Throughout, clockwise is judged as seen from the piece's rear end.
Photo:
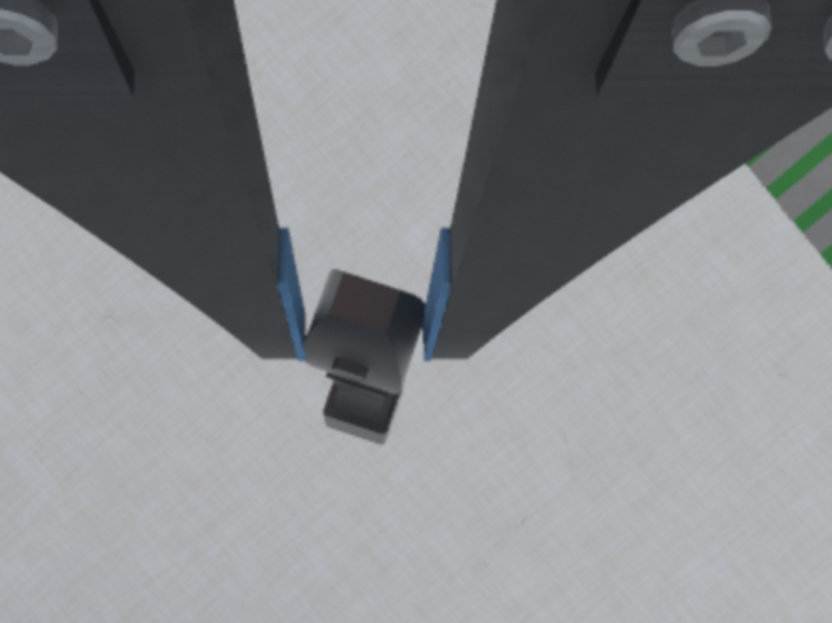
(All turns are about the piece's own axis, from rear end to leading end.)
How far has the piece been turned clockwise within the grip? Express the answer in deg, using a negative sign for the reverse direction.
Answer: 19
